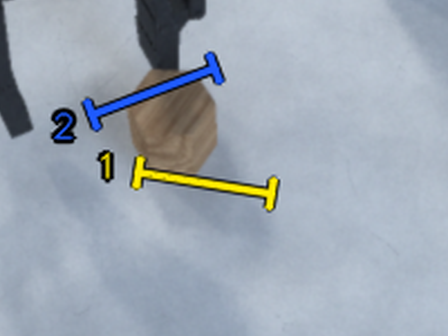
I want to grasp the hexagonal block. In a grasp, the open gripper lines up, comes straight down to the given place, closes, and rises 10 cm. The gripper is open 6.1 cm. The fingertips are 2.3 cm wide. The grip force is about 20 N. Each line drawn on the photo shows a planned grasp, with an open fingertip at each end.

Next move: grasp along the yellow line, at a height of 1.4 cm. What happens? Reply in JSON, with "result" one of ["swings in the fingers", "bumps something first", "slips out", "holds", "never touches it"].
{"result": "bumps something first"}
